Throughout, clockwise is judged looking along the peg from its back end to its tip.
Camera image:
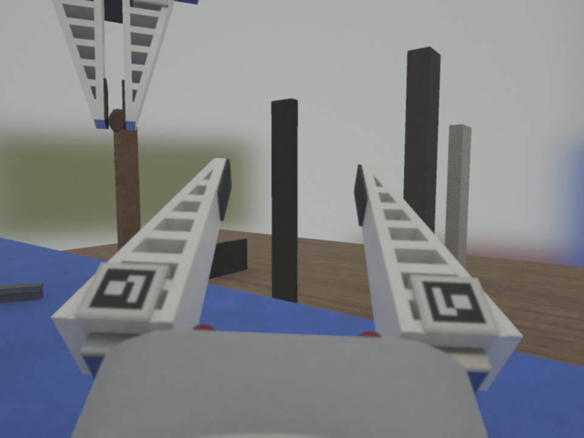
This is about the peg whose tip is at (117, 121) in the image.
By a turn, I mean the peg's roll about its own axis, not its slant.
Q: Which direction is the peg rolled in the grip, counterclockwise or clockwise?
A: counterclockwise
